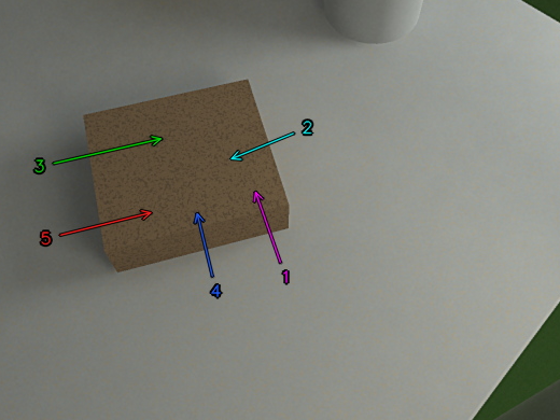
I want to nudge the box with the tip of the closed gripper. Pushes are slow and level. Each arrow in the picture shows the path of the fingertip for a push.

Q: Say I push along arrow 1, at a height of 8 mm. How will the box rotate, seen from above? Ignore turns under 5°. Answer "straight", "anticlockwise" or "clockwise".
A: anticlockwise
